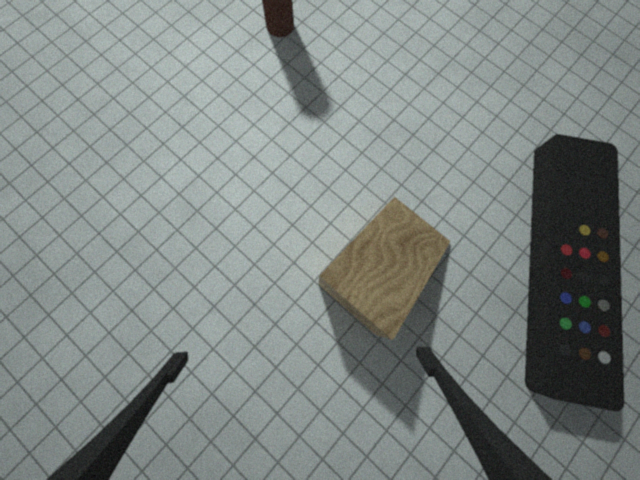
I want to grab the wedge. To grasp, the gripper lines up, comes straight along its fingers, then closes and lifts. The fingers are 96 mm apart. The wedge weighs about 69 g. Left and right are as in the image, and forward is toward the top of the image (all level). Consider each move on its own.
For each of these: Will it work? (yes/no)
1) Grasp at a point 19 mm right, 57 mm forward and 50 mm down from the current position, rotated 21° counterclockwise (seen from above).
no
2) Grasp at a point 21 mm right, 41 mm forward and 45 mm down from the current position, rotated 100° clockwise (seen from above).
no
